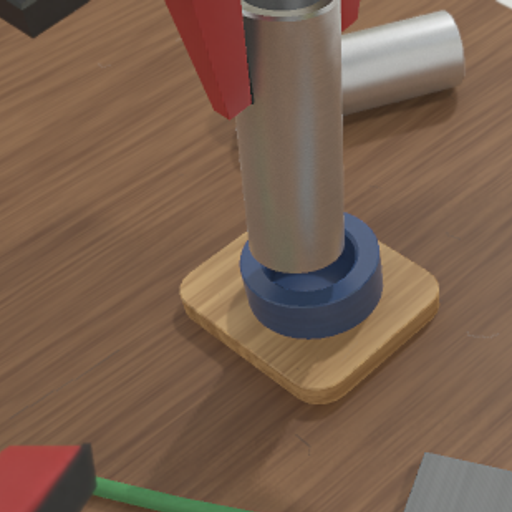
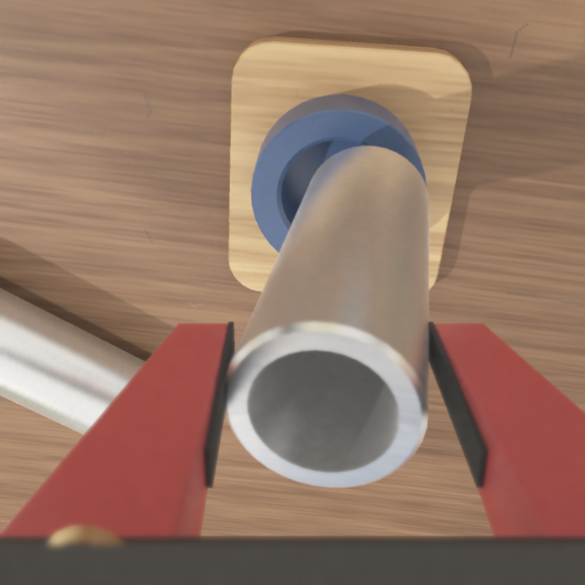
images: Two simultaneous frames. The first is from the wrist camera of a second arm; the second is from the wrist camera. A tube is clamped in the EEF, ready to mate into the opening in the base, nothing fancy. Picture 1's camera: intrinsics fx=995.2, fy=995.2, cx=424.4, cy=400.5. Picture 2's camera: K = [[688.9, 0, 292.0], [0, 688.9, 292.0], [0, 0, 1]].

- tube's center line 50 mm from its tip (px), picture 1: [285, 62]
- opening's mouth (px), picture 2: [338, 197]
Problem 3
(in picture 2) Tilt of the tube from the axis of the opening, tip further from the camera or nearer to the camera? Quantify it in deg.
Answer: further, 1°
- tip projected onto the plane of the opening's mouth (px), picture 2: [364, 186]
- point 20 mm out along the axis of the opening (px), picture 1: [298, 198]
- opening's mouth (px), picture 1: [309, 255]
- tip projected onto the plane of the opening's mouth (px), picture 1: [302, 270]
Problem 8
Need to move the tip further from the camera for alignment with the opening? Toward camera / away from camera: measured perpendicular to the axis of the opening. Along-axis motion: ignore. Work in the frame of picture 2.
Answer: yes
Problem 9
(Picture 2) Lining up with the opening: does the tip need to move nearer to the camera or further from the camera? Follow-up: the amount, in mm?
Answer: further, 1.8 mm
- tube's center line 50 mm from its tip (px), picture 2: [338, 339]
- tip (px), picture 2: [366, 205]
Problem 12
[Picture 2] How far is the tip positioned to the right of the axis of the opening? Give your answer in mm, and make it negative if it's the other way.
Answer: 5.8
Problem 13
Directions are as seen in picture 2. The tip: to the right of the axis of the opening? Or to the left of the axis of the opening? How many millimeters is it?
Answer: right, 5.8 mm
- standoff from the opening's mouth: 10.5 mm
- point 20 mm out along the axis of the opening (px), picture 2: [339, 236]
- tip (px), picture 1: [296, 242]
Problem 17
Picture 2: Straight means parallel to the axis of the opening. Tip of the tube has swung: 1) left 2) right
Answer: 2
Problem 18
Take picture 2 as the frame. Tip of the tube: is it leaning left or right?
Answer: Right.
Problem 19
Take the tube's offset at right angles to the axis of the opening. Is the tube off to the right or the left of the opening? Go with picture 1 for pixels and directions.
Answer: It's off to the left.
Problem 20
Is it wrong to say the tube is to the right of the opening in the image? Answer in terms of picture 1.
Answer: Yes
